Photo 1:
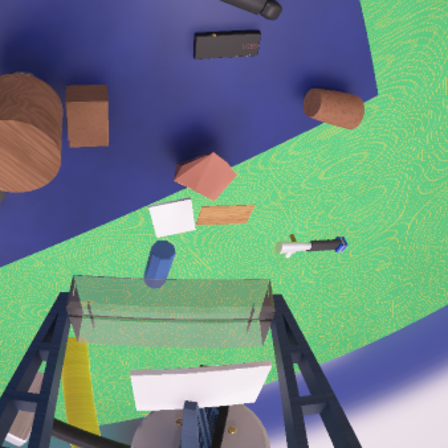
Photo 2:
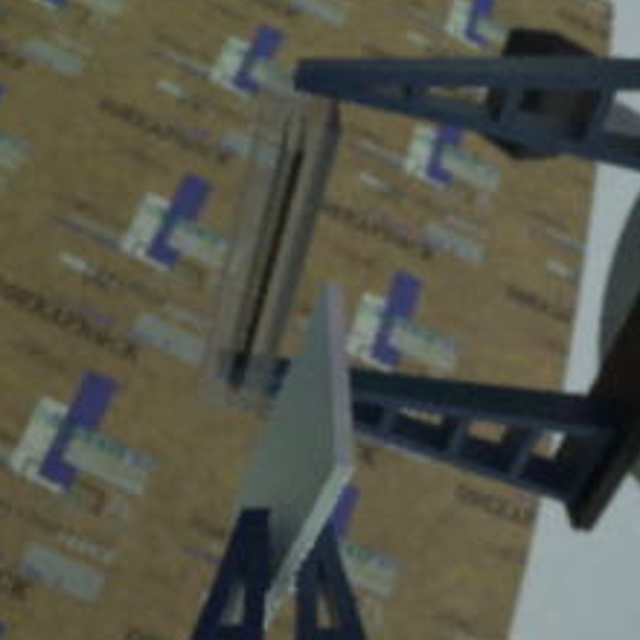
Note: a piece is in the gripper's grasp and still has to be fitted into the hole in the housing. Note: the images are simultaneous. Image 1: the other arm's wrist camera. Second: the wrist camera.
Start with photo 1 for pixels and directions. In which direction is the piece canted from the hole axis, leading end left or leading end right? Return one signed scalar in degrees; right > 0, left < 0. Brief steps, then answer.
Leading end at (202, 369)
30 mm back along its center line: (197, 397)
If it were straight, that would be at (197, 397)
The difference has a component of 0.1 px right
At about 2.41 px/mm, that's 0.1 / 2.41 = 0.0 mm
Its back end leans asin(0.0 / 30) = 0° that way
So: 0
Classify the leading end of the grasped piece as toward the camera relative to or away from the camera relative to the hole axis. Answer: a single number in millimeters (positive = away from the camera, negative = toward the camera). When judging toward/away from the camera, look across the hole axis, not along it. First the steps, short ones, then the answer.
Photo 1: leading end at (202, 369), hole at (170, 331)
Photo 2: leading end at (282, 400), hole at (262, 281)
Let g be the gap along the axis, d the offset away from photo 1's camera, and s the offset to the right in photo 1
s ≈ 12.1 mm
In photo 1 it looks 14.3 mm out along the axis: 0.49 g - 0.87 d + 0.07 s = 14.3
In photo 2 it looks 4.9 mm across the axis (right is positive): -1.0 d - 0.09 s = 4.9
Solving: g = 16.8 mm, d = -6.0 mm
So: -6.0
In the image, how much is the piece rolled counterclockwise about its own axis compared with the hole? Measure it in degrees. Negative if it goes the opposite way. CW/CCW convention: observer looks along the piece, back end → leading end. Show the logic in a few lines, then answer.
Across its leading end, its midline runs from (130, 372) to (271, 362)
Matched to the hole, that would run from (130, 367) to (272, 367)
So it's rolled about 5° clockwise
So: -5
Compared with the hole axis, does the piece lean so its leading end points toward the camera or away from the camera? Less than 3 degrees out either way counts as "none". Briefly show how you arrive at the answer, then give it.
Leading end at (202, 369)
30 mm back along its center line: (197, 397)
If it were straight, that would be at (197, 397)
The difference has a component of 0.7 px toward the camera
At about 2.12 px/mm, that's 0.7 / 2.12 = 0.3 mm
Its back end leans asin(0.3 / 30) = 1° that way, so its leading end points away from the camera
So: none
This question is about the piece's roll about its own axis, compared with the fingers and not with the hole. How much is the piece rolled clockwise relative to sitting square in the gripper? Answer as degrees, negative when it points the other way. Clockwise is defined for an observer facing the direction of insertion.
17
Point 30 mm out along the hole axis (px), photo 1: (170, 367)
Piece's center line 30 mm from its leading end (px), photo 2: (279, 535)
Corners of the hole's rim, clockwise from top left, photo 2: (287, 149), (305, 152), (240, 392), (225, 389)
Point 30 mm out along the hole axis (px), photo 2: (253, 392)
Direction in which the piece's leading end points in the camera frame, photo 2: [0.05, -0.43, 0.90]
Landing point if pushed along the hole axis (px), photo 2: (284, 340)
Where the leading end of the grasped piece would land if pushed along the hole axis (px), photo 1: (205, 349)
